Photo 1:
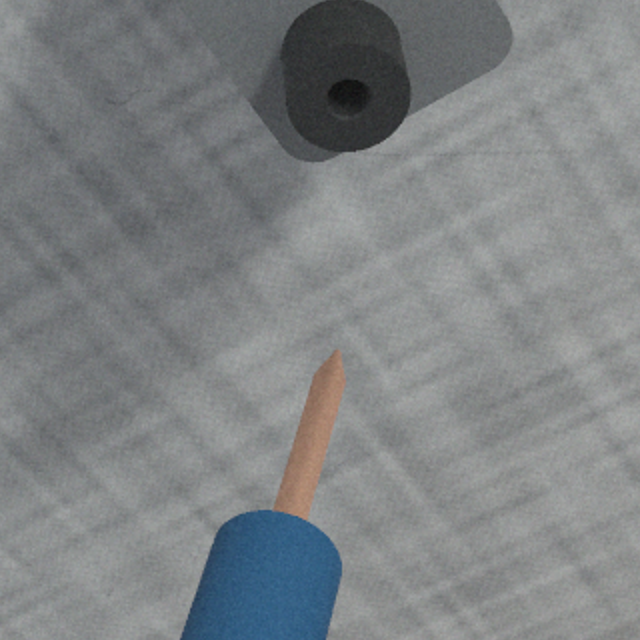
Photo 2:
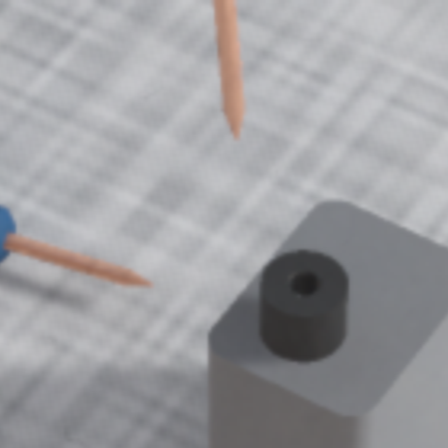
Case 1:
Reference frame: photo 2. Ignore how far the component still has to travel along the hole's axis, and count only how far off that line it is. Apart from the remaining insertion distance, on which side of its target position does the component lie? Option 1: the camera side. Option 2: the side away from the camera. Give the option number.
1
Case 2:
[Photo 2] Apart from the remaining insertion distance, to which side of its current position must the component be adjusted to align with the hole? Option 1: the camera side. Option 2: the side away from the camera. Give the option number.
2
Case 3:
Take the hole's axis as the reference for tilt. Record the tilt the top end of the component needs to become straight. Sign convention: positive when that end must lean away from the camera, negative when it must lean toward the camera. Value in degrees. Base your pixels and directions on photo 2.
-13°
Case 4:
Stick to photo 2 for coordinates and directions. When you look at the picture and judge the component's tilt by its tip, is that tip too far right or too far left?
The tip is too far right.
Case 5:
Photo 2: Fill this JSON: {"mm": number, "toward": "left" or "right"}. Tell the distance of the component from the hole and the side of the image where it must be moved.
{"mm": 11.2, "toward": "right"}
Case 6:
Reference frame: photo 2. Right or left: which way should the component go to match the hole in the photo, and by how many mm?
Right, 11.2 mm
